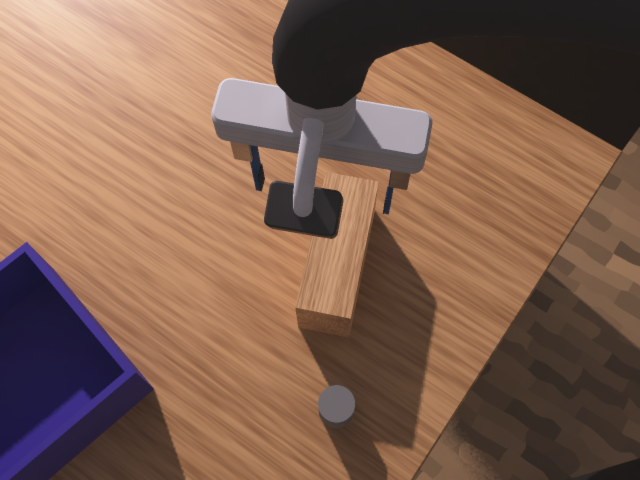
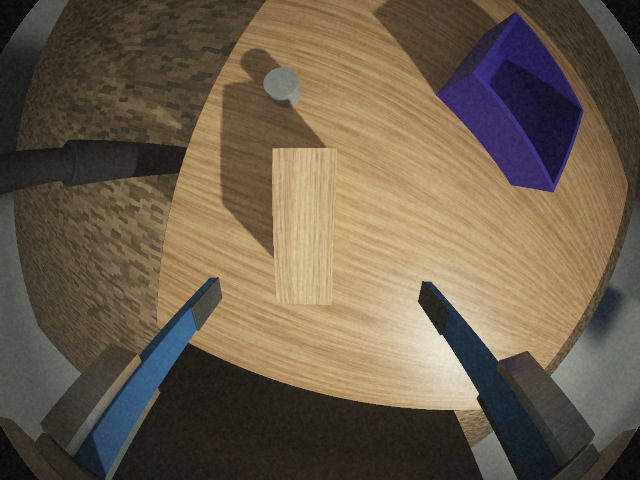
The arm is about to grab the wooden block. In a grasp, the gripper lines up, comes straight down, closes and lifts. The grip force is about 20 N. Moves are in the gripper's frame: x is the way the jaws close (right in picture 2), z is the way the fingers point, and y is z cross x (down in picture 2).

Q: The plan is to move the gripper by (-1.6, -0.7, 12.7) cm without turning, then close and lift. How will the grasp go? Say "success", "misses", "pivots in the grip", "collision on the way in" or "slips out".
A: success

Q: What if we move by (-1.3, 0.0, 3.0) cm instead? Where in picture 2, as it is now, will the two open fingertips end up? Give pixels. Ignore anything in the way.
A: (220, 265) and (383, 269)

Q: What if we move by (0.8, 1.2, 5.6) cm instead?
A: (260, 268) and (399, 270)
